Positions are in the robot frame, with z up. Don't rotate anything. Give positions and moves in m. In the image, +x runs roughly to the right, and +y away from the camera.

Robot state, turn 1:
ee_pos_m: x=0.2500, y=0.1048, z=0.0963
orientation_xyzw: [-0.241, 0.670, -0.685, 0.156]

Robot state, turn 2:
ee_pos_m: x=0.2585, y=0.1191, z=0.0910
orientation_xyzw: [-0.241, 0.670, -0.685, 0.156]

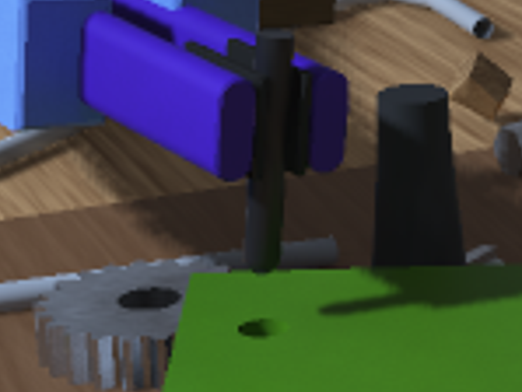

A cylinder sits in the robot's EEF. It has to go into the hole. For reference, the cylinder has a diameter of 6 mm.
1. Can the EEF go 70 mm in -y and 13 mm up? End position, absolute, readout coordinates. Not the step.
x=0.2585, y=0.0491, z=0.1040
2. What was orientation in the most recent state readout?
[-0.241, 0.670, -0.685, 0.156]
